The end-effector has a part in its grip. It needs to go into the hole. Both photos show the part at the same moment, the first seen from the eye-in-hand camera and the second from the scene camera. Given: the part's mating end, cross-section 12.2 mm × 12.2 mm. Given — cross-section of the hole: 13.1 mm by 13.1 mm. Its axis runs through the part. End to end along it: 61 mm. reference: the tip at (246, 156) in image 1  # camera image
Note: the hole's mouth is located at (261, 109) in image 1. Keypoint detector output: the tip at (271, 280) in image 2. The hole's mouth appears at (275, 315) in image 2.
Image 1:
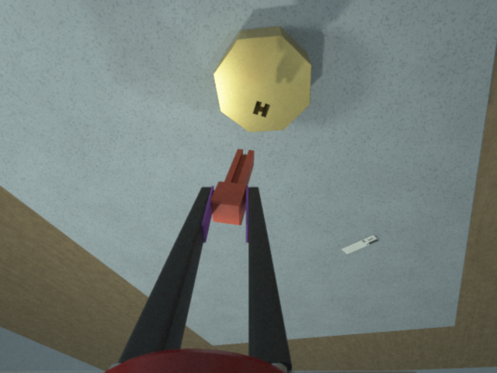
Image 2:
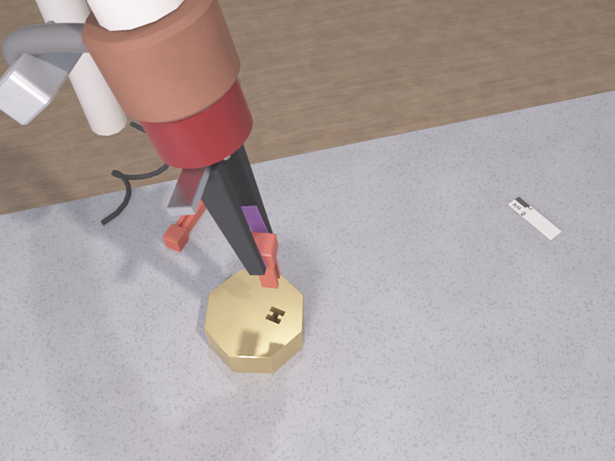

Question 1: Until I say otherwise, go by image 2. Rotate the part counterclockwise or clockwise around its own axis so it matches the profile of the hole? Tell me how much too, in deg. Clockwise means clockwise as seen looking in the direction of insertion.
16.5° clockwise
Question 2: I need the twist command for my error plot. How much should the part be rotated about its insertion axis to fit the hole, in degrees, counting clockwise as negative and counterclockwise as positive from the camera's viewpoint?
-16.5°
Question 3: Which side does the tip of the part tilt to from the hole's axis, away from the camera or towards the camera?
Away
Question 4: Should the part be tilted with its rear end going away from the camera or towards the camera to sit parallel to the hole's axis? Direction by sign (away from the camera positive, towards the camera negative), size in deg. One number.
5.6
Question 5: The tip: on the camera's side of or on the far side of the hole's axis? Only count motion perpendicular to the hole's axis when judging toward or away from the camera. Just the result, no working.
Camera's side
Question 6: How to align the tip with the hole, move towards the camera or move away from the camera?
Away
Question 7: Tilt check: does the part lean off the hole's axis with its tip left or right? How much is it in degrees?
3.7° right
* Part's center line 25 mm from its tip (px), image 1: (239, 176)
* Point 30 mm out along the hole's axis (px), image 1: (260, 124)
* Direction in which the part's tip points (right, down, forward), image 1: [0.18, -0.62, 0.76]
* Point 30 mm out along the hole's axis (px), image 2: (273, 298)
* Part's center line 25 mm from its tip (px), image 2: (267, 266)
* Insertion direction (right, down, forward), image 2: [0.01, 0.57, 0.82]
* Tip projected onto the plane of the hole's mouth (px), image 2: (276, 324)
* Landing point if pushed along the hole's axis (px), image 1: (252, 111)
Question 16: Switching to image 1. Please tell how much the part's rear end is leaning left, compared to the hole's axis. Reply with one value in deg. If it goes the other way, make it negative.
6.5
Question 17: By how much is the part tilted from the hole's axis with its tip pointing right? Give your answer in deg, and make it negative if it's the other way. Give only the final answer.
6.5
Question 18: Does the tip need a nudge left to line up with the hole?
No
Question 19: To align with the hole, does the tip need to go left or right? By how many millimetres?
8.6 mm right
